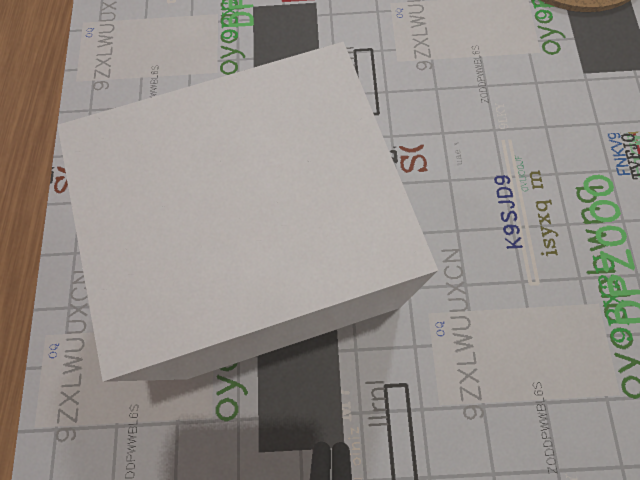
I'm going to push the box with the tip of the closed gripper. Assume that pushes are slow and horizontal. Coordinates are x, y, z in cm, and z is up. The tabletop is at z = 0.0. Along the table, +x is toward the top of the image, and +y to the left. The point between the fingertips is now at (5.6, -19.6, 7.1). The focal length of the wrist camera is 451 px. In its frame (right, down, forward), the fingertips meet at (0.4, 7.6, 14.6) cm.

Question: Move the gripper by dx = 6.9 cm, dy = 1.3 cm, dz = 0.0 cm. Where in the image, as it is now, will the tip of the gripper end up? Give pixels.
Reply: (295, 266)

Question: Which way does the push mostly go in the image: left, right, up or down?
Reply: up

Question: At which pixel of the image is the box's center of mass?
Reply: (255, 230)

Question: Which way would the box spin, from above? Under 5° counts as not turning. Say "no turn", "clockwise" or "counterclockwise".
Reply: counterclockwise

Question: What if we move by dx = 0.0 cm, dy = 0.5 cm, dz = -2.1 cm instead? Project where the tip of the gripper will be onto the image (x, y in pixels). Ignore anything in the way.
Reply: (318, 462)

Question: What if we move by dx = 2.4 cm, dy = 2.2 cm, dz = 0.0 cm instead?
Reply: (266, 395)
